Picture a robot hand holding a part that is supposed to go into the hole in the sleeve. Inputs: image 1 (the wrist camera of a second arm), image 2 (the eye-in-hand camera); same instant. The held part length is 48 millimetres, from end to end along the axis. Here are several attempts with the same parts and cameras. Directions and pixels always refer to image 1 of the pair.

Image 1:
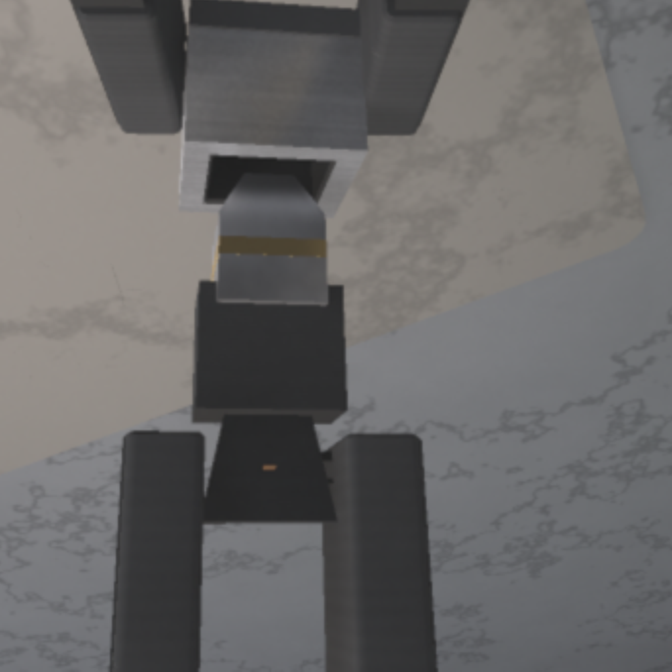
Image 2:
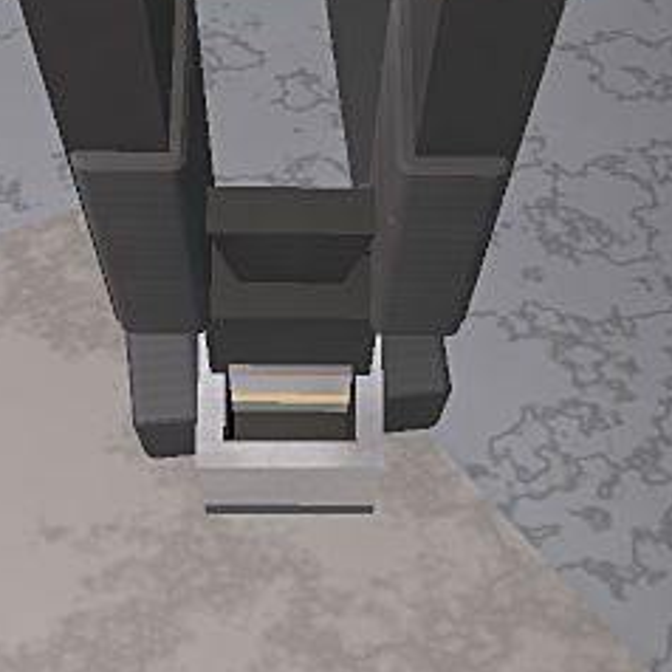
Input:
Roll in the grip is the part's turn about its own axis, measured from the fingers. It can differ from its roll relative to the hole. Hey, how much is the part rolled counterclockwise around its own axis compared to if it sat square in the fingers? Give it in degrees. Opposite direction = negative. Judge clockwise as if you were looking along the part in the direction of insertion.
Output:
0
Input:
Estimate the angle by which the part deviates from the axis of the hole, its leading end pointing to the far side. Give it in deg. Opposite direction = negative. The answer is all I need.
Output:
0
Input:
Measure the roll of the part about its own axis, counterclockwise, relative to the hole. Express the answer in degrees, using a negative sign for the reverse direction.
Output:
0
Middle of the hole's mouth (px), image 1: (266, 183)
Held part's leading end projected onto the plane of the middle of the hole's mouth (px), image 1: (266, 183)

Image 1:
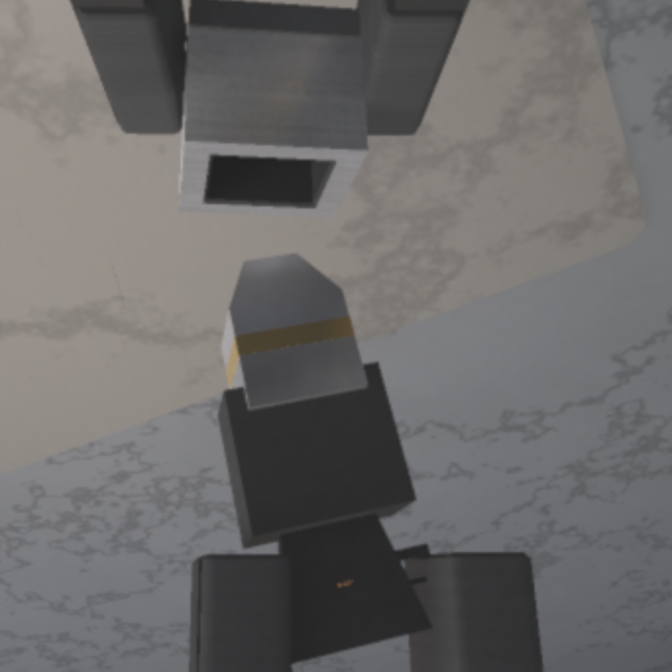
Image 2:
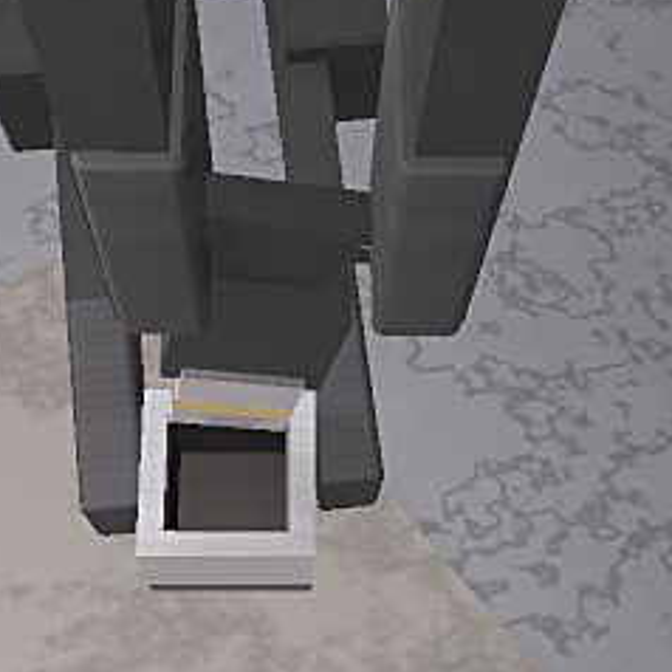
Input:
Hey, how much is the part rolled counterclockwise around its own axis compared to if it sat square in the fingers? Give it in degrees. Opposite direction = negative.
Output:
1
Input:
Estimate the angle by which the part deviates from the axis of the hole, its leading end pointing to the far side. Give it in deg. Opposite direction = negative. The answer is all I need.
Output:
4
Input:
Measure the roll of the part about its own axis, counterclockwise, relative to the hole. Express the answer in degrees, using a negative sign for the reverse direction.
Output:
0
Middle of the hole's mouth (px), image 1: (266, 183)
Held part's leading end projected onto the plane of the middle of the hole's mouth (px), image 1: (267, 167)
